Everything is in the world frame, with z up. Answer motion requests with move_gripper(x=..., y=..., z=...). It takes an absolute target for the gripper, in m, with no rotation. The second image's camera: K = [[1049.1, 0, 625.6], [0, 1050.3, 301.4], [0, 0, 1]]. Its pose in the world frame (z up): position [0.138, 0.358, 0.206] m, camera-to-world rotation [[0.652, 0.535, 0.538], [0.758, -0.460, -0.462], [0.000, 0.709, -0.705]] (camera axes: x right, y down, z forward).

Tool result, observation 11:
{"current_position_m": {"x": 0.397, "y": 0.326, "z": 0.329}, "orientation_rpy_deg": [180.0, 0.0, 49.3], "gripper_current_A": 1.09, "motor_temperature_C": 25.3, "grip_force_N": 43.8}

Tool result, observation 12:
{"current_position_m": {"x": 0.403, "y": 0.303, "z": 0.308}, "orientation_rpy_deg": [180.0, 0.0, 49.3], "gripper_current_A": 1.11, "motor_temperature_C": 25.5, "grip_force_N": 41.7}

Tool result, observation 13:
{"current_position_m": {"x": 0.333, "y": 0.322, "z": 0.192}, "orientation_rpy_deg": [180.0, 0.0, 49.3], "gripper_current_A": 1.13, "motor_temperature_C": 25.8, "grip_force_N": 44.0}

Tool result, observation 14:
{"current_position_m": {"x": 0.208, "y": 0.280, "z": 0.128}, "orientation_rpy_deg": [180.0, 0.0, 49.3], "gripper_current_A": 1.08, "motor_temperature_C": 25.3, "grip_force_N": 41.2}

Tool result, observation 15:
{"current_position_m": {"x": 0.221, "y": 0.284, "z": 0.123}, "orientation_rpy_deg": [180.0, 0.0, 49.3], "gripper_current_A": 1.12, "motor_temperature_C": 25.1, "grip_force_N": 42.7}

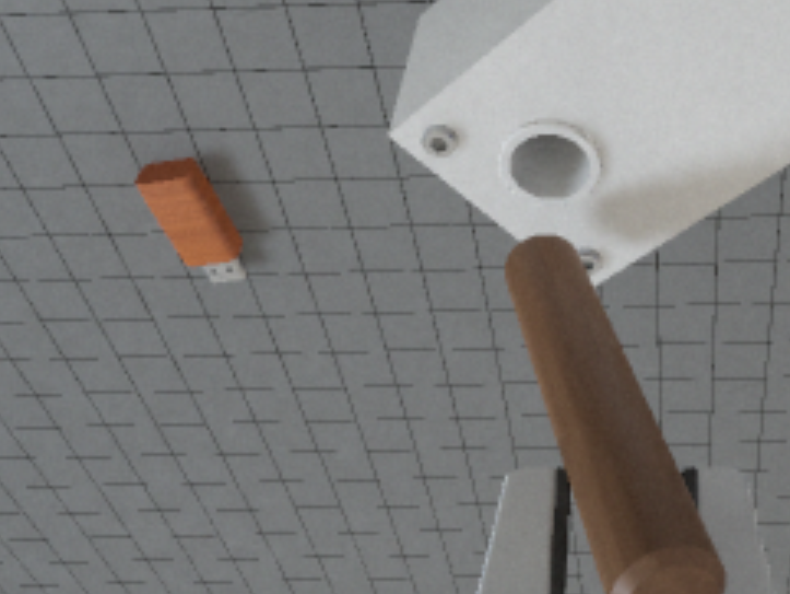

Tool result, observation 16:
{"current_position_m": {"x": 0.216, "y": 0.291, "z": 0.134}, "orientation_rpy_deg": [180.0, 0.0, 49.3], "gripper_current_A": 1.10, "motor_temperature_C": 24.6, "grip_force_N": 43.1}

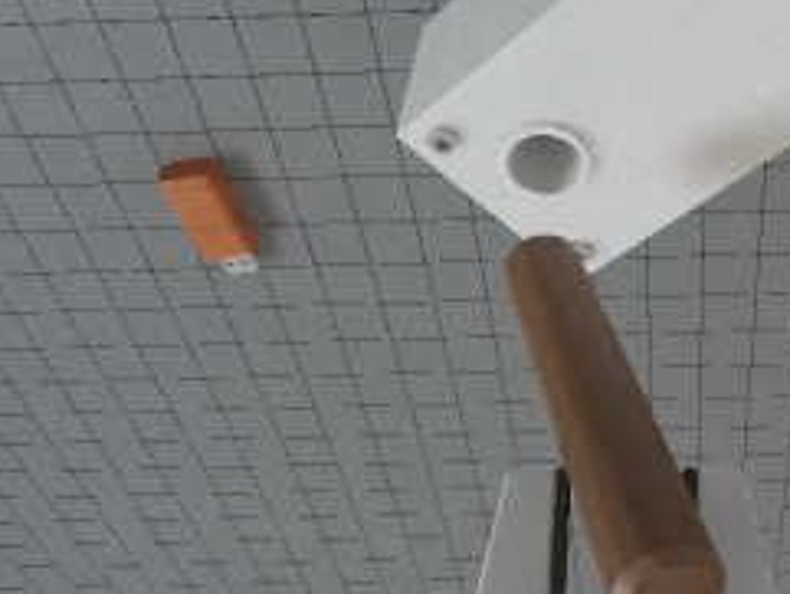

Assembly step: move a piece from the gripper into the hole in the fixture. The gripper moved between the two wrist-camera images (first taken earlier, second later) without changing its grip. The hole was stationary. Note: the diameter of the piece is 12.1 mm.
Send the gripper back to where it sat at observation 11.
move_gripper(x=0.397, y=0.326, z=0.329)
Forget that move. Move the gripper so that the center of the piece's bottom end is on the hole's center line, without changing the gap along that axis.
move_gripper(x=0.212, y=0.294, z=0.134)
